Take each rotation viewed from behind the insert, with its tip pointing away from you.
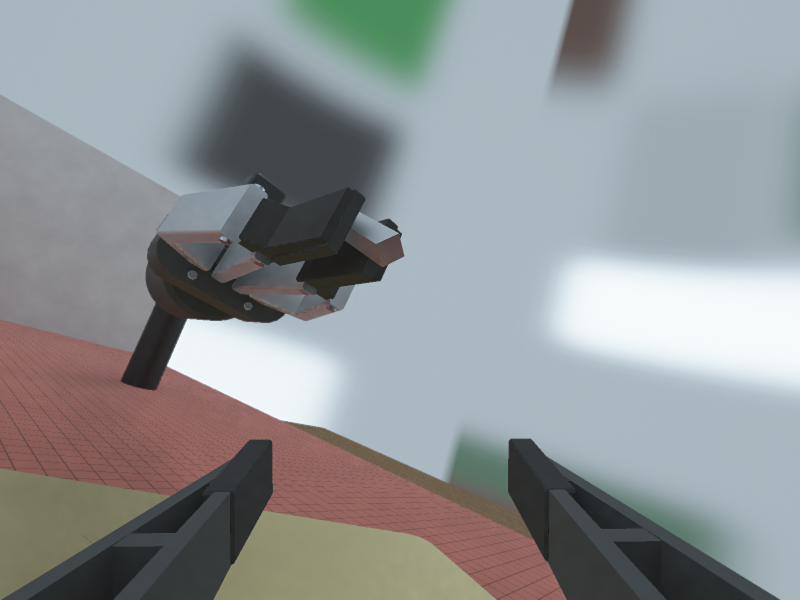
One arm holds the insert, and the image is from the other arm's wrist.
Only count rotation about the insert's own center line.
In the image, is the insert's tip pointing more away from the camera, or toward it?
Toward
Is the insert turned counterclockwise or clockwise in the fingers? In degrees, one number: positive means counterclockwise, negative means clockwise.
+32
